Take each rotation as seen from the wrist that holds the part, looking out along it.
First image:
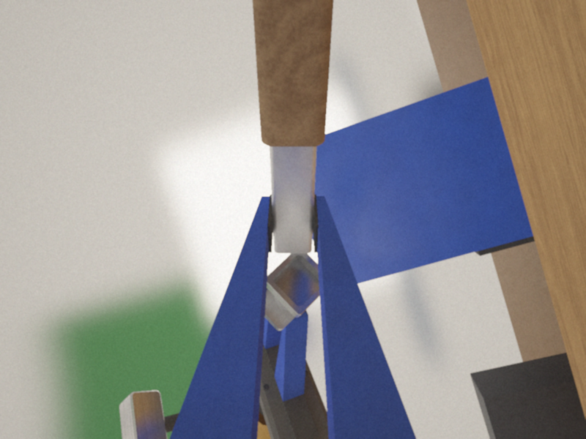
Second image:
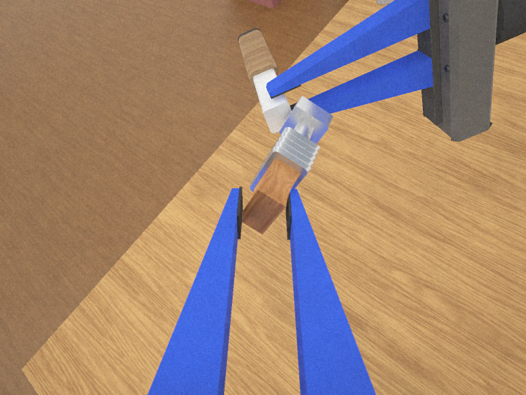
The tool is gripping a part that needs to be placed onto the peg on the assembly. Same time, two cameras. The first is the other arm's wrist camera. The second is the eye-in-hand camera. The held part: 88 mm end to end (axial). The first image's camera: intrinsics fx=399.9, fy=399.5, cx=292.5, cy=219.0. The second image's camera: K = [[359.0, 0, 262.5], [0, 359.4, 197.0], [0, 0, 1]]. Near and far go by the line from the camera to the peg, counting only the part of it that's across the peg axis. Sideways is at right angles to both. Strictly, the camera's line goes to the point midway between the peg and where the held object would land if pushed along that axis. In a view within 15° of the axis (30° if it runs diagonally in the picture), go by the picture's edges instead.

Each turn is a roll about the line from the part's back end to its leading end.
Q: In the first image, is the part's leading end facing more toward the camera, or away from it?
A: Toward
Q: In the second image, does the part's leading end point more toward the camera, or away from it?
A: Away
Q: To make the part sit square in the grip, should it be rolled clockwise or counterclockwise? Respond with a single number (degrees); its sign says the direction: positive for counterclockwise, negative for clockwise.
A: +25
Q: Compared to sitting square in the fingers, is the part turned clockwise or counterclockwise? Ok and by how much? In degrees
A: Clockwise, 25 degrees
